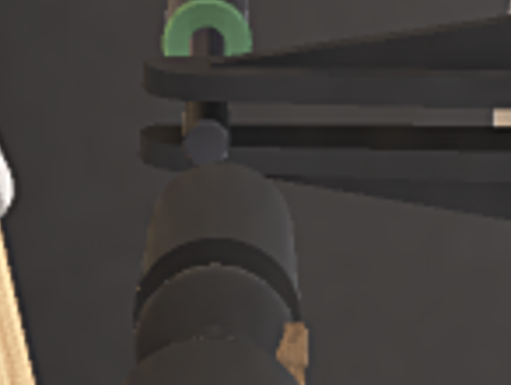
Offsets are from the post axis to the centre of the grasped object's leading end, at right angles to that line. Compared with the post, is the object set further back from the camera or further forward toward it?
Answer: Further back
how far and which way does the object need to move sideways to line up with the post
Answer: 2 mm left
